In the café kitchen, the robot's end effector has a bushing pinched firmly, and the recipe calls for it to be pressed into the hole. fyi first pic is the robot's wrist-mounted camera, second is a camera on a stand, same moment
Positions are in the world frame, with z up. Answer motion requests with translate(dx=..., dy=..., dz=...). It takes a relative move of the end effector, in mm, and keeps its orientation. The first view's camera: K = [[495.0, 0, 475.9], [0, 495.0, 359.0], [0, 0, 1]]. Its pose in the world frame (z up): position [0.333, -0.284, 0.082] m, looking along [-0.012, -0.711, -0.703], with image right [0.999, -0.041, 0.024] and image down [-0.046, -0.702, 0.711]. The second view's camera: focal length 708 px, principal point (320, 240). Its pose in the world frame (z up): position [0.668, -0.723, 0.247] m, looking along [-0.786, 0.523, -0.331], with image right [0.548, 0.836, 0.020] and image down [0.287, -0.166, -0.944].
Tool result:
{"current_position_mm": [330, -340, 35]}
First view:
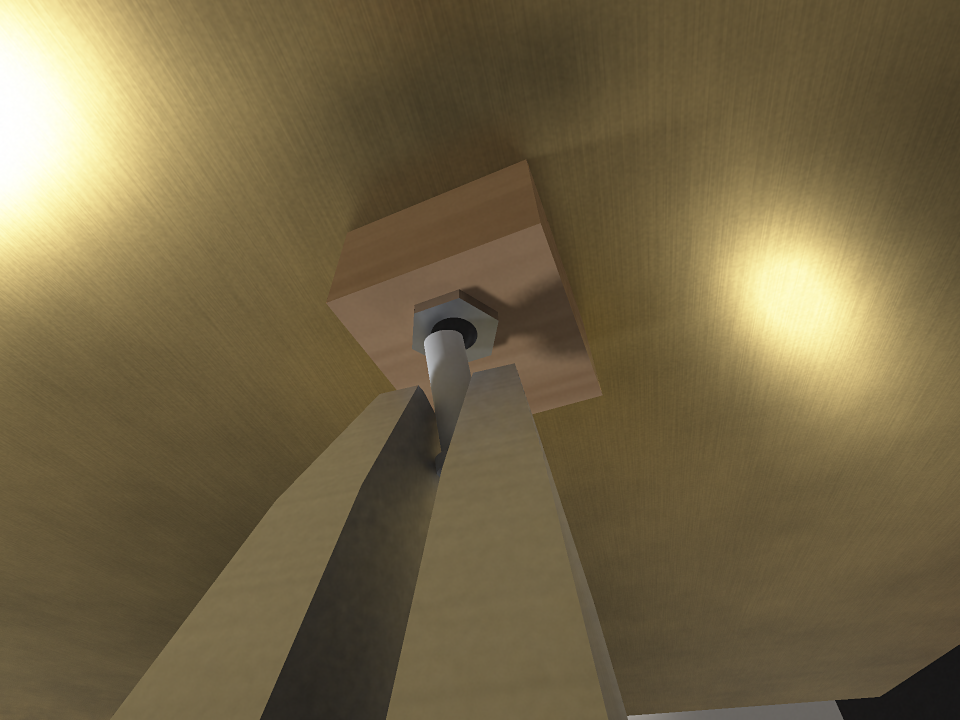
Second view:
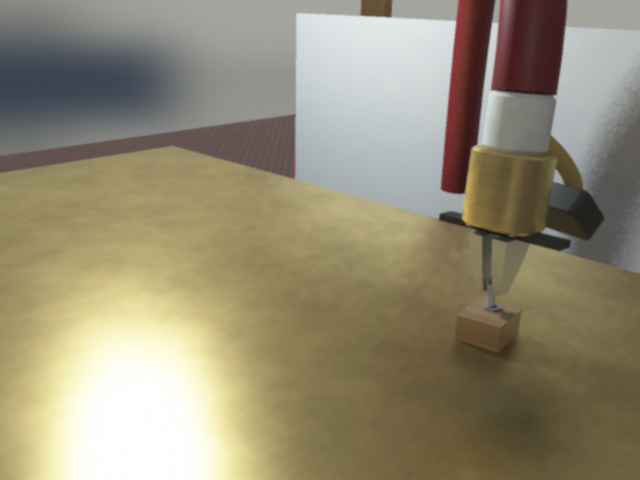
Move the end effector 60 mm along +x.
translate(dx=60, dy=0, dz=0)
